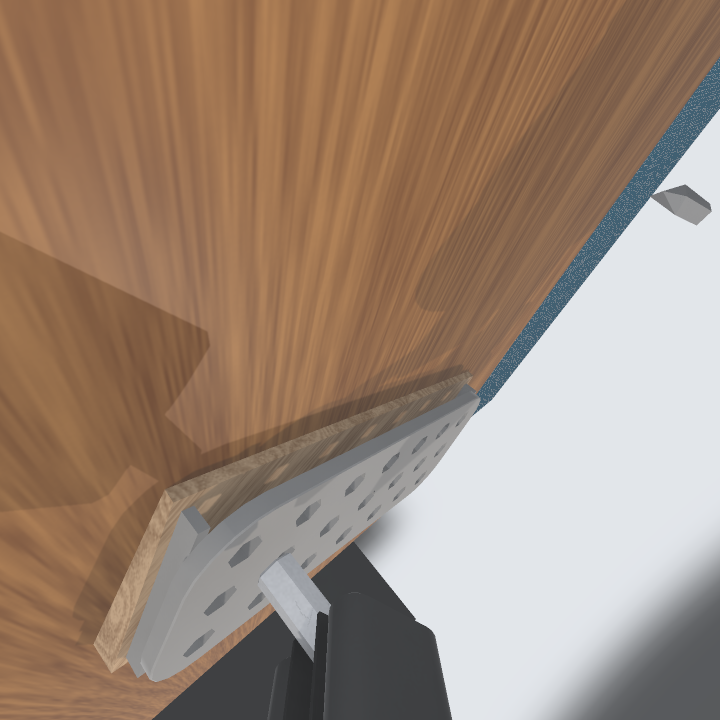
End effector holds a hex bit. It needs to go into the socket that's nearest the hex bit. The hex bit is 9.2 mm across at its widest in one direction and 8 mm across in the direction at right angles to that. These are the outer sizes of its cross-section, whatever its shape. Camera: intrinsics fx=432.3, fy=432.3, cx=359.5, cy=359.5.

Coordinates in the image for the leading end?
[272, 566]

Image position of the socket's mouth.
[246, 551]

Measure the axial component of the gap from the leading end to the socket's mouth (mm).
7.5 mm

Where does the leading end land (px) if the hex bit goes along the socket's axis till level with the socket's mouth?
[251, 540]

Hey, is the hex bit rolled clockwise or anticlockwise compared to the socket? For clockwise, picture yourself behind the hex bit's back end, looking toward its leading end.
Clockwise

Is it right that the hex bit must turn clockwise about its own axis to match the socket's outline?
No

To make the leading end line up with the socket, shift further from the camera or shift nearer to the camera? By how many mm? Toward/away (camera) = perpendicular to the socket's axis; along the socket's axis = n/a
Further, 2.8 mm

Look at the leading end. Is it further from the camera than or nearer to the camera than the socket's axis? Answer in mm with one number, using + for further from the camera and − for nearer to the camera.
-2.8

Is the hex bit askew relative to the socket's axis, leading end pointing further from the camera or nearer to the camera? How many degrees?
Nearer, 3°
